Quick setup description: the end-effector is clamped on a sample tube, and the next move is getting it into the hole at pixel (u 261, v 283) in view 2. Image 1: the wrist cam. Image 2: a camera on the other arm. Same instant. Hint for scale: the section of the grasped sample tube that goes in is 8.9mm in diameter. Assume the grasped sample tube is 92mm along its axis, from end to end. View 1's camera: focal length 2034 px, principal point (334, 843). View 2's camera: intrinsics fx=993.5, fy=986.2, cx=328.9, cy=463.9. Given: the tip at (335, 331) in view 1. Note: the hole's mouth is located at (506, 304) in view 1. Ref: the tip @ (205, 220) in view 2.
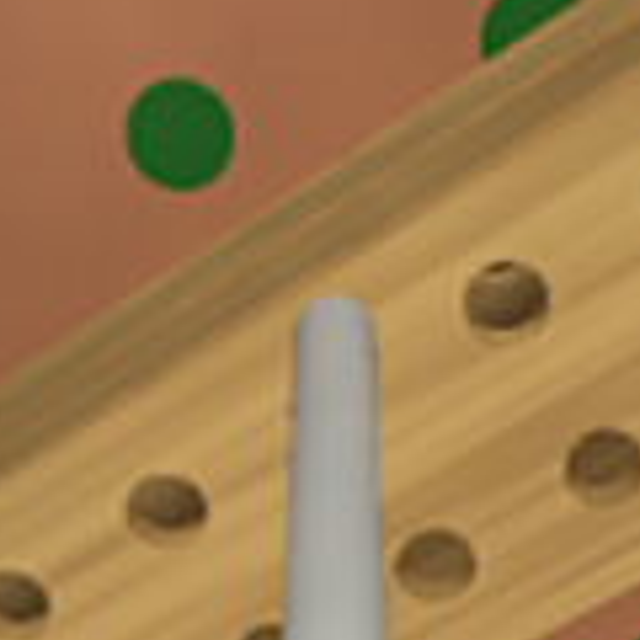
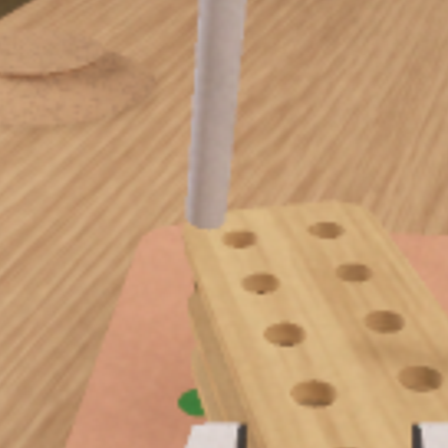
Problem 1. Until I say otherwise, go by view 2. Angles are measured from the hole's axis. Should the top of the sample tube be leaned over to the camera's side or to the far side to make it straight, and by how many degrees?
To the far side, 3 degrees.

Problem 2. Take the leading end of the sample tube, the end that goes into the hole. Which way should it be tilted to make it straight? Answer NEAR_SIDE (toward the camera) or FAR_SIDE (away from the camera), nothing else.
NEAR_SIDE

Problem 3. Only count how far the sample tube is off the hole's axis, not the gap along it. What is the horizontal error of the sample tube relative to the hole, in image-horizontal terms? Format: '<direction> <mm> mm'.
left 12.7 mm

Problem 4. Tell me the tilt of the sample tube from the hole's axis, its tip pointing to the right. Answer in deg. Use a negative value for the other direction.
-7

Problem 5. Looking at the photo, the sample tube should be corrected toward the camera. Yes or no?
No
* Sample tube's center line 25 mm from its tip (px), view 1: (334, 449)
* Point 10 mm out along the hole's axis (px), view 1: (512, 333)
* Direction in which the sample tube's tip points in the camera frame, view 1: [0.00, -0.65, 0.76]
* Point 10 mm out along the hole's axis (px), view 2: (260, 247)
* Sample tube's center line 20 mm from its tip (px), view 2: (212, 135)
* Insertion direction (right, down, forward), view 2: [-0.04, 0.77, 0.64]
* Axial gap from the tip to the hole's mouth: 25.6 mm
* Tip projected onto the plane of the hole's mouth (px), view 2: (210, 319)
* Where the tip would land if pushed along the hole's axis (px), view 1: (334, 256)
